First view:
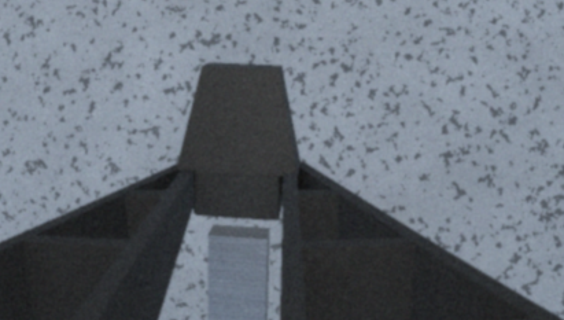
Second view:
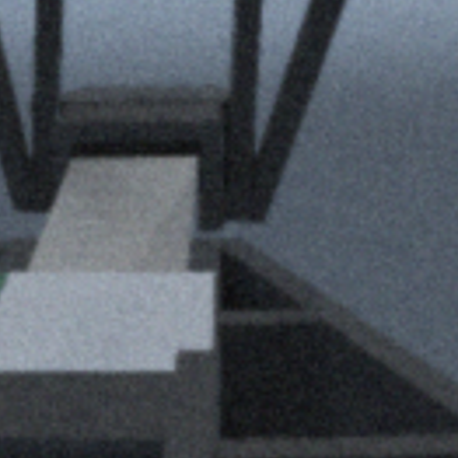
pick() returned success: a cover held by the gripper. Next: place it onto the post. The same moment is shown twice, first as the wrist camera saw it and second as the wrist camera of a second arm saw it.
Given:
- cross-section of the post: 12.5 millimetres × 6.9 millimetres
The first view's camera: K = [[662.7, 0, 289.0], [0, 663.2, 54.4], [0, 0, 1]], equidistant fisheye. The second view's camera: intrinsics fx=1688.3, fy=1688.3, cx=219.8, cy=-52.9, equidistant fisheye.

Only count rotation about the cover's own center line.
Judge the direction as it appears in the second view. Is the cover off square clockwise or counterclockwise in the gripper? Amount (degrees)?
4° counterclockwise
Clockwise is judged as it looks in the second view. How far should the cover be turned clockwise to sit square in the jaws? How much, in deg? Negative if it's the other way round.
+4
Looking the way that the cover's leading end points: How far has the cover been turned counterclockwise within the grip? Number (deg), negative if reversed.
-4
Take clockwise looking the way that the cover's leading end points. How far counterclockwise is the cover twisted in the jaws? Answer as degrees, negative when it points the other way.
-4
